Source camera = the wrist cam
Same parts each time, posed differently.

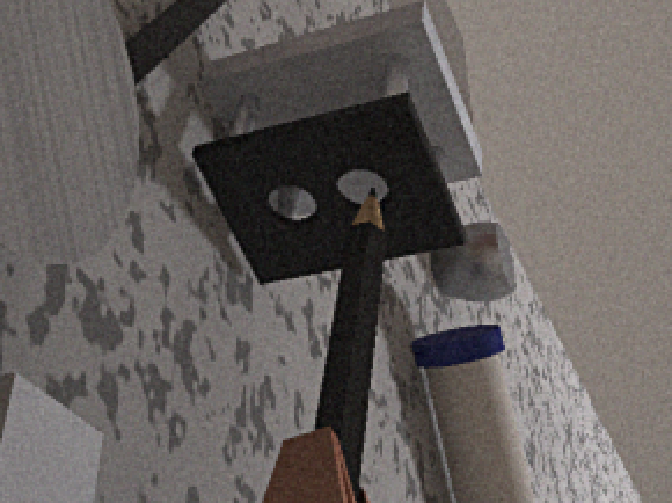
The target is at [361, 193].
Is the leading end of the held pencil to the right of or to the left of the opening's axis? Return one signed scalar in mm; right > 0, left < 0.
2.1

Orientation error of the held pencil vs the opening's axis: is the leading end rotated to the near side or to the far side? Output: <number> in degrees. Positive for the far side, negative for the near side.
5.5

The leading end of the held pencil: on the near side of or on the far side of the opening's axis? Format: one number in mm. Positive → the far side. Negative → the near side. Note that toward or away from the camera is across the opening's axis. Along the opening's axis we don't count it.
-1.6
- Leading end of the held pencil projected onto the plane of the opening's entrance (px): [373, 188]
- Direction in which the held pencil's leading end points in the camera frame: [0.18, -0.40, 0.90]

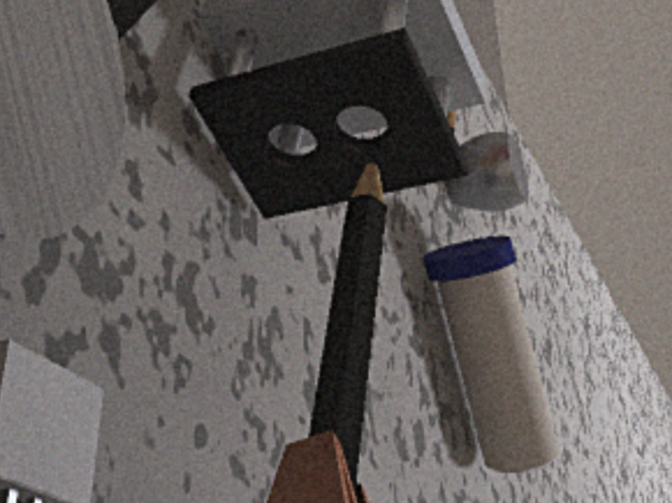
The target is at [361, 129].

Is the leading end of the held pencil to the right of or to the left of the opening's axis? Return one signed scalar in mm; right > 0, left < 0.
3.1

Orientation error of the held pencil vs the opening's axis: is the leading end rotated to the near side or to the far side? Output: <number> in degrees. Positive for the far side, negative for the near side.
6.1

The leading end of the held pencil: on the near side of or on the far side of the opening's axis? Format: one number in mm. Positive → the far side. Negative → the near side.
1.9
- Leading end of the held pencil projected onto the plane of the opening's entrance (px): [375, 138]
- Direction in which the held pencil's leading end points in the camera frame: [0.18, -0.49, 0.85]

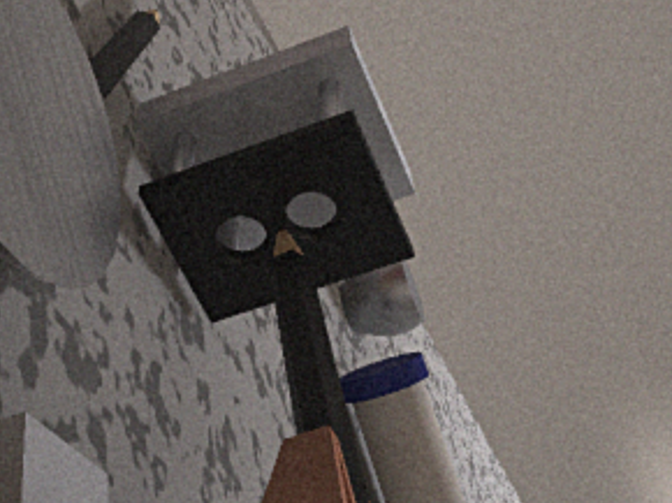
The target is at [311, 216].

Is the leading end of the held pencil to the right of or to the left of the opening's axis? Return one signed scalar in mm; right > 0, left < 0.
-6.2

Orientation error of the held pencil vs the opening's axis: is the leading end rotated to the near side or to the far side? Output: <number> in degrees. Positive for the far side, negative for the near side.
8.2

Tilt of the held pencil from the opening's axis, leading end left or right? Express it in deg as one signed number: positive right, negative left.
-5.2

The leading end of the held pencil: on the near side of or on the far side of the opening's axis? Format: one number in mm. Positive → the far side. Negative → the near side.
1.8
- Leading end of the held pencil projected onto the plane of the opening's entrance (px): [280, 225]
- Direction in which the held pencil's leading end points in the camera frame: [-0.07, -0.29, 0.95]

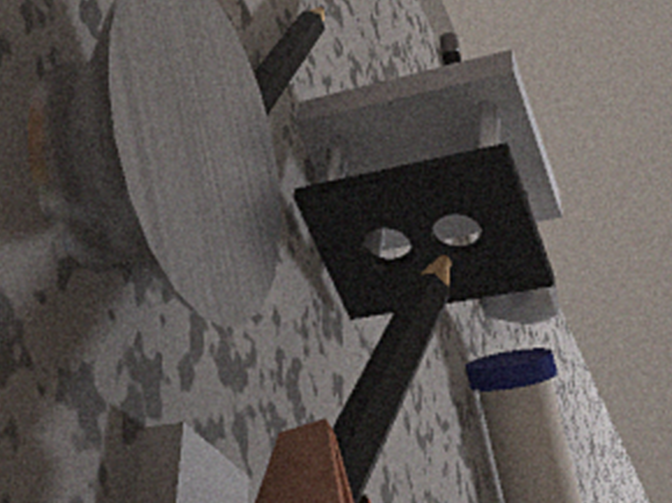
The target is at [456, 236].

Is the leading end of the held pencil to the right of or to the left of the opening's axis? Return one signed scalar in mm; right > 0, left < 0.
-1.5

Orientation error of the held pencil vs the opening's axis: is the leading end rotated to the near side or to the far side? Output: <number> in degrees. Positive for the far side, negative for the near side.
14.5

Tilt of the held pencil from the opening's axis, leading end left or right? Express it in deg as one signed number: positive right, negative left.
11.2

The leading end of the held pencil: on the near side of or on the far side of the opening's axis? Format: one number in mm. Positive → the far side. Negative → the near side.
-4.8
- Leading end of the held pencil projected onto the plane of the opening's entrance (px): [449, 217]
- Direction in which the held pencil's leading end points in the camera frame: [0.38, -0.24, 0.89]

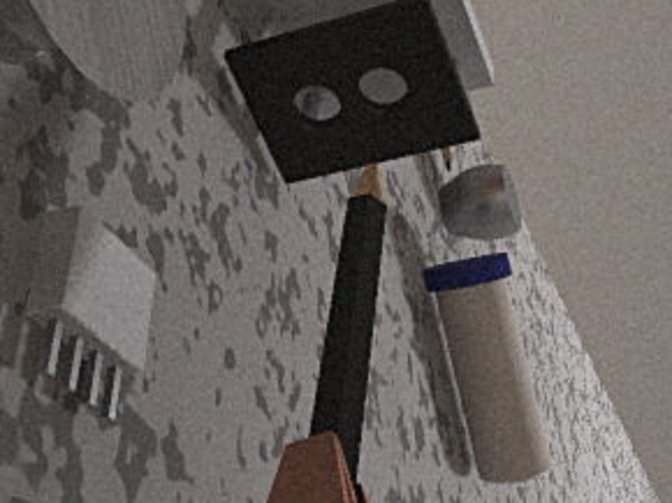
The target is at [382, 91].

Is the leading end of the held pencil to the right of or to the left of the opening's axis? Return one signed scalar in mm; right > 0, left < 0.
0.0

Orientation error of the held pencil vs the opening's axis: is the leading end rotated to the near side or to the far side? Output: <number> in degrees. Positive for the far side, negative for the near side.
0.0

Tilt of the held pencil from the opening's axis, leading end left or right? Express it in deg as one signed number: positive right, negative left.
0.0

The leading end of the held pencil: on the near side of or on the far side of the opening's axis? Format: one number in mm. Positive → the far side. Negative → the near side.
0.0
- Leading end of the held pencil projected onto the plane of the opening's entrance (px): [382, 91]
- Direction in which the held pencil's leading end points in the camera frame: [0.18, -0.49, 0.85]

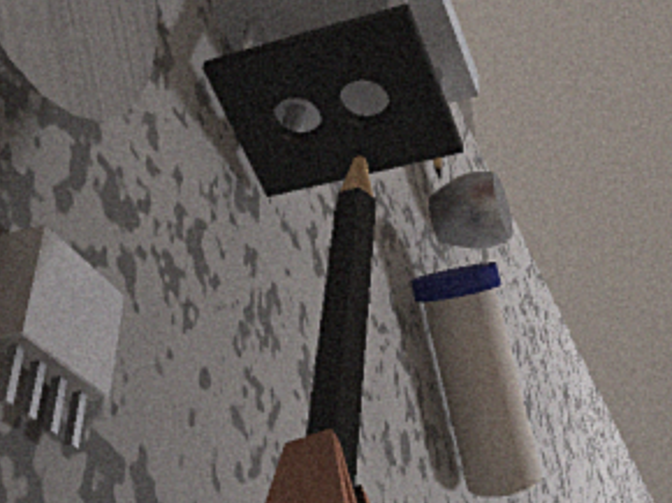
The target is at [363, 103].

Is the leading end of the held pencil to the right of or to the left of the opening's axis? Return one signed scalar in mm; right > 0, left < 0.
0.9

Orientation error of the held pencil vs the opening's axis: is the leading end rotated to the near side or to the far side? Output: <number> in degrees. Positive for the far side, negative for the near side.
-0.6

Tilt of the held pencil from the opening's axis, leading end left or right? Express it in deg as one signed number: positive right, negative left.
-1.9

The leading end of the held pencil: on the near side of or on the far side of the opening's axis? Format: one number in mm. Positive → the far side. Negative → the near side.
-1.5
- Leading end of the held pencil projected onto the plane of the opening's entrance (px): [369, 98]
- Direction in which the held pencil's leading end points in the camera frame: [0.15, -0.50, 0.85]
